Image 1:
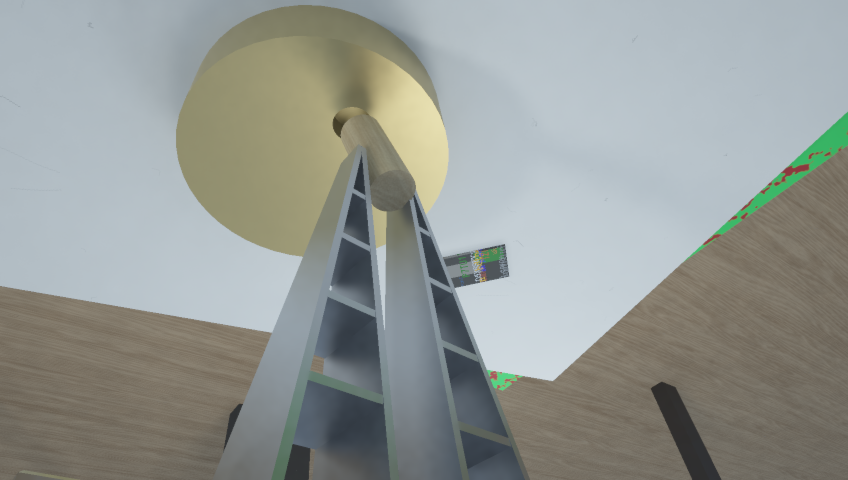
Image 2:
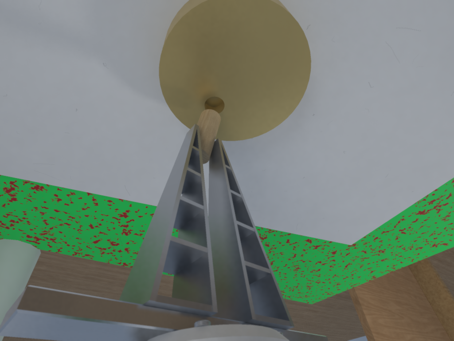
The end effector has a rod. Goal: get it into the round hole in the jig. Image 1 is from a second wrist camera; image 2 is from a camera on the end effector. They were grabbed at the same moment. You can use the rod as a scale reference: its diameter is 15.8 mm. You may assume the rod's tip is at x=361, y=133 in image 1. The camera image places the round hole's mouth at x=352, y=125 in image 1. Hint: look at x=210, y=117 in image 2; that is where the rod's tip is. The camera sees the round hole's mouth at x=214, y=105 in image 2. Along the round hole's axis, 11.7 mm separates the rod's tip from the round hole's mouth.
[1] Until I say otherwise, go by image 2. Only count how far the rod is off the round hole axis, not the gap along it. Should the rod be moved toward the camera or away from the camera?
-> toward the camera
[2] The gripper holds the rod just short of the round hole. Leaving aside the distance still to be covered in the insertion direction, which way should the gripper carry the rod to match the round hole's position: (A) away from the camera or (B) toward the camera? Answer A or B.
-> B
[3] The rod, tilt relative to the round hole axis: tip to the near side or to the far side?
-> near side
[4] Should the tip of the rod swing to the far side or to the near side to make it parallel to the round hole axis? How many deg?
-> 5° to the far side
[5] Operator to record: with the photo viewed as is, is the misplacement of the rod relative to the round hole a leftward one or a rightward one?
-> Leftward
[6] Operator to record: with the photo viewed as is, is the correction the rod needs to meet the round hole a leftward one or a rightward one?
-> Rightward
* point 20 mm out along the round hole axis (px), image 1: x=352, y=153
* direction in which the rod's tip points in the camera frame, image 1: [-0.33, -0.60, 0.73]
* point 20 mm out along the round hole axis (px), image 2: x=215, y=120
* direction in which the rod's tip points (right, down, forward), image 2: [0.17, -0.76, 0.63]
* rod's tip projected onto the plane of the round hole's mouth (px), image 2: x=210, y=109
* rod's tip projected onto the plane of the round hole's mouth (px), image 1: x=360, y=117
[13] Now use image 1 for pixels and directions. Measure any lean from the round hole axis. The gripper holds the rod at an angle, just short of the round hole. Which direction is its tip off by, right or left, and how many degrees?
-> Left, 13 degrees
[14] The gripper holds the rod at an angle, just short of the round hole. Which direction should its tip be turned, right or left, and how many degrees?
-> Right, 13 degrees
